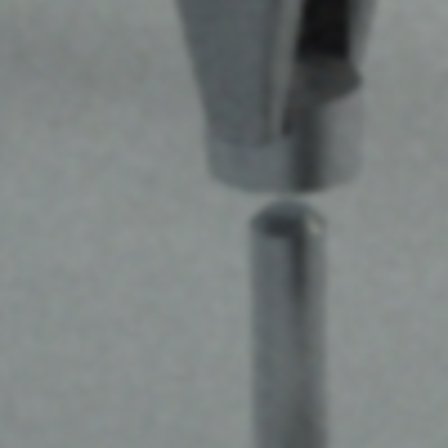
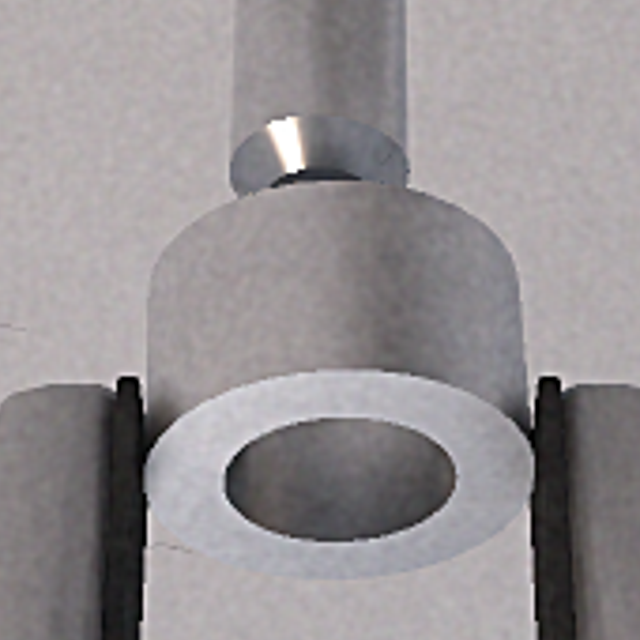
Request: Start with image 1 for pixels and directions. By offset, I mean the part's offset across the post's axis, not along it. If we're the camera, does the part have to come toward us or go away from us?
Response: away from us
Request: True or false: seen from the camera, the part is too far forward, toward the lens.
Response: True
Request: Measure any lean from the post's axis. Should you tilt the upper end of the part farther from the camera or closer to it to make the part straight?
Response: farther
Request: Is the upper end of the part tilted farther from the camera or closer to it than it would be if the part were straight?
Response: closer
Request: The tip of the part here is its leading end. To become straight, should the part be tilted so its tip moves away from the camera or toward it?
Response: It should be tilted so its tip moves toward the camera.
